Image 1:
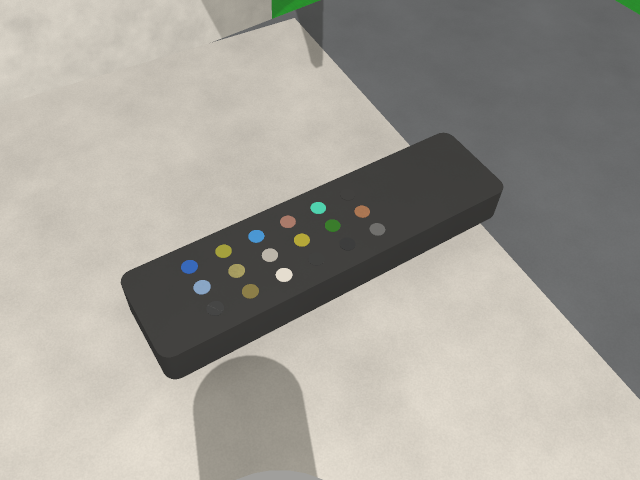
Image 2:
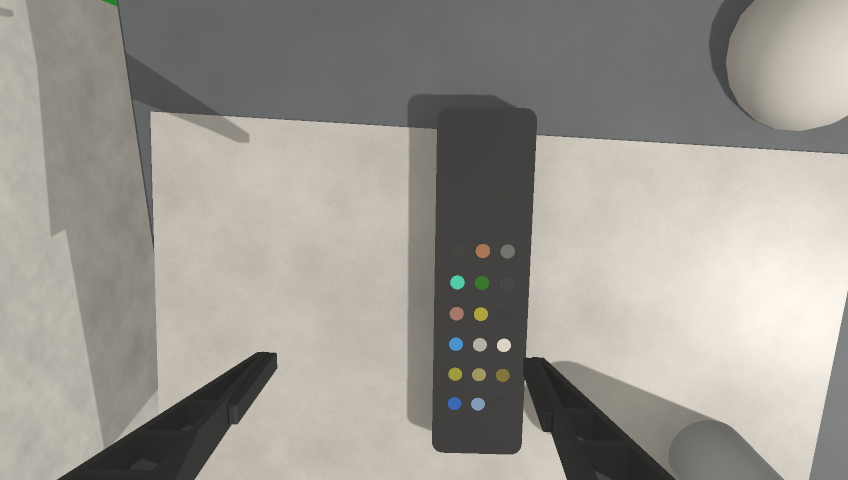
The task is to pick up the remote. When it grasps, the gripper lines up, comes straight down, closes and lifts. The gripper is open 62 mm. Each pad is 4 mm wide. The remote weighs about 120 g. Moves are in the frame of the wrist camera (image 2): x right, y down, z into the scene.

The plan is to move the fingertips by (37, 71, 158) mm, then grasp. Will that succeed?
Yes.

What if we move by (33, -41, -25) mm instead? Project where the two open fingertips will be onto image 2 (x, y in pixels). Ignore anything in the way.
(403, 191) and (703, 195)

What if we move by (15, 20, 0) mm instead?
(338, 437) and (584, 443)

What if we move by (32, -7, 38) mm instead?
(407, 314) and (601, 317)

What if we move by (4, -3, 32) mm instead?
(317, 327) and (518, 331)

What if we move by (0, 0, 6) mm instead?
(283, 355) and (519, 360)

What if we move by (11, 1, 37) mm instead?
(342, 337) and (537, 341)

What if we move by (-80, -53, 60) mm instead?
(97, 176) and (268, 178)
